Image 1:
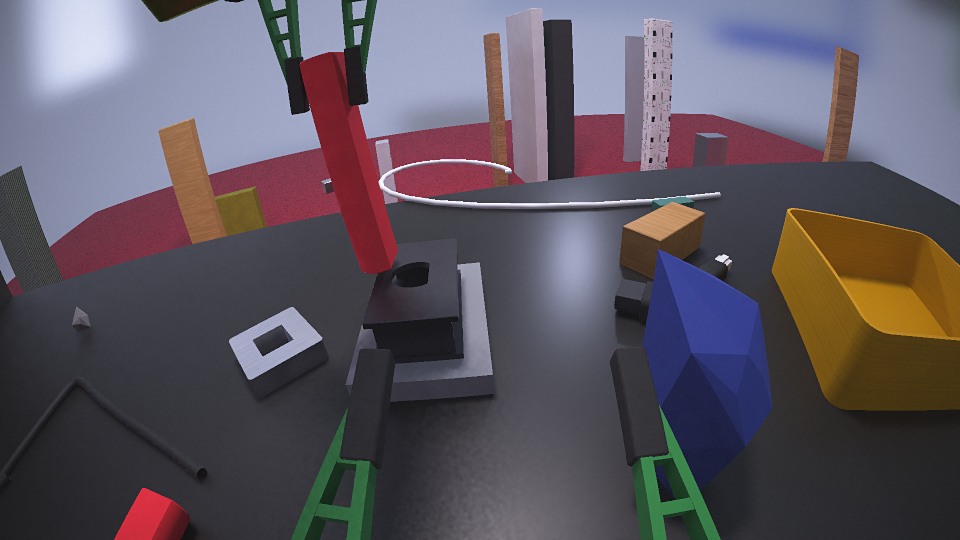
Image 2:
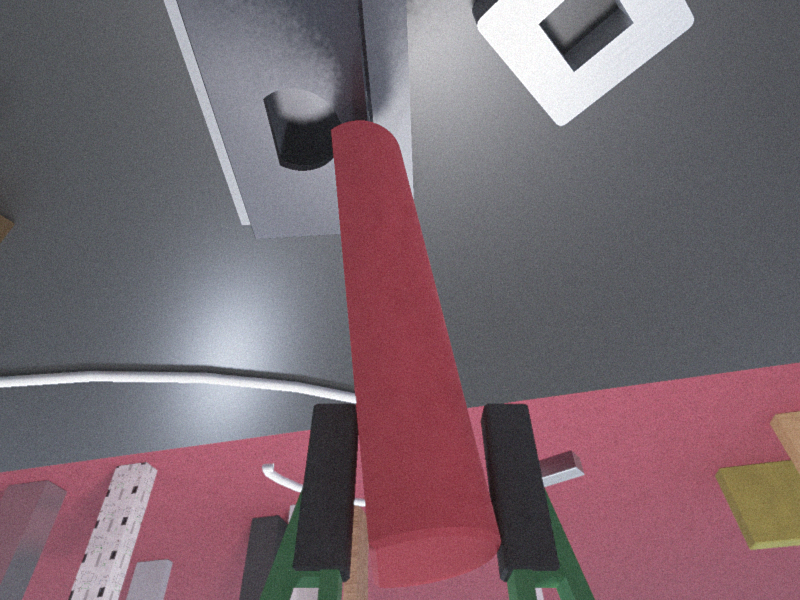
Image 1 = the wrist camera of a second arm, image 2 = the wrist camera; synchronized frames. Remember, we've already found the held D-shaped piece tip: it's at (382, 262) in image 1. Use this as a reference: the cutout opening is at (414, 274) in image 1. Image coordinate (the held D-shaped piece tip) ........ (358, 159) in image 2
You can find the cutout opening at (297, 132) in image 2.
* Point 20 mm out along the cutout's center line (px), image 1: (408, 241)
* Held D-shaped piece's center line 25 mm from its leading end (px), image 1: (369, 221)
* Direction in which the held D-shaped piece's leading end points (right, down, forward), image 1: [0.17, 0.86, 0.49]
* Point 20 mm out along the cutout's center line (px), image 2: (290, 168)
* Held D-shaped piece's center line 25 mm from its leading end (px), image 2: (366, 209)
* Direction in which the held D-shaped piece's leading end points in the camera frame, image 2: [-0.14, -0.73, 0.67]
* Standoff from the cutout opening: 5.3 mm
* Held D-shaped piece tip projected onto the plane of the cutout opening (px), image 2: (359, 149)
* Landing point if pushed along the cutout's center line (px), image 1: (384, 270)
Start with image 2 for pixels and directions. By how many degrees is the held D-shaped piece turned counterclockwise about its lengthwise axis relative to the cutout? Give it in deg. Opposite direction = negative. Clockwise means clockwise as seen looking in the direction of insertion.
-2.9
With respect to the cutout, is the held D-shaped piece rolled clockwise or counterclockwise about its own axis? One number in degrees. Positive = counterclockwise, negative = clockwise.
-2.9
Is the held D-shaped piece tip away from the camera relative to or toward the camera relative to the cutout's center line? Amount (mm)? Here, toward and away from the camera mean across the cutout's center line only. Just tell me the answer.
Away, 2.4 mm
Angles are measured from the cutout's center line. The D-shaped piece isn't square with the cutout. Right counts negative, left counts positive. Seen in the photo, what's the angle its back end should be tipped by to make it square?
6.0°
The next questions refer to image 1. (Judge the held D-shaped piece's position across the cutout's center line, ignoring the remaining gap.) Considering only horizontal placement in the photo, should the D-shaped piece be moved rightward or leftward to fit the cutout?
It should be moved rightward.
